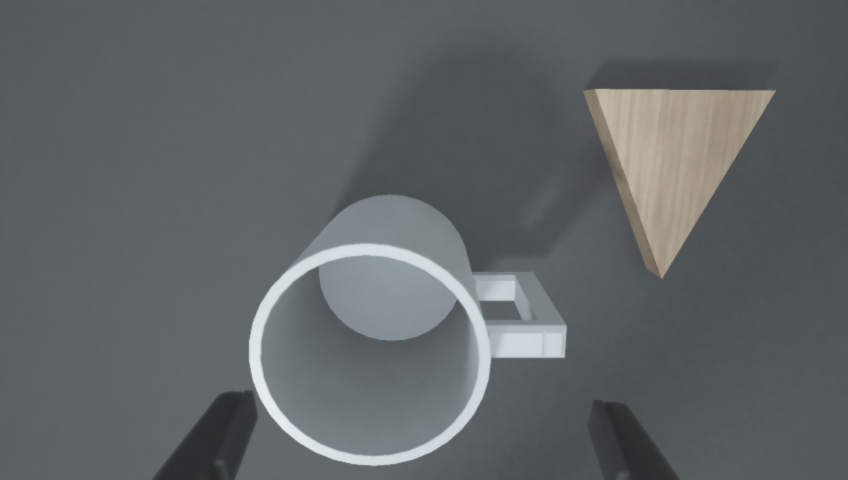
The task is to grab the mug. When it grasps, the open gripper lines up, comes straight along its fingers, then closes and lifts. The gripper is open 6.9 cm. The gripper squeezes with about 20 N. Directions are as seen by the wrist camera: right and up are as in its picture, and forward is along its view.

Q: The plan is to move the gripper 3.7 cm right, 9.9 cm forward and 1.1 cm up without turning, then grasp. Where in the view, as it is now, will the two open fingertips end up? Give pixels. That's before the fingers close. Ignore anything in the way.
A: (428, 296) and (602, 300)

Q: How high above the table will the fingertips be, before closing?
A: 5.3 cm

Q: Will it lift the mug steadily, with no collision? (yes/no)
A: yes

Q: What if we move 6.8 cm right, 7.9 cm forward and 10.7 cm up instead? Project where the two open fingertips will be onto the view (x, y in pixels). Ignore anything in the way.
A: (517, 36) and (710, 41)

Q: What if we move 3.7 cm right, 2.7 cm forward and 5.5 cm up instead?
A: (432, 158) and (699, 165)
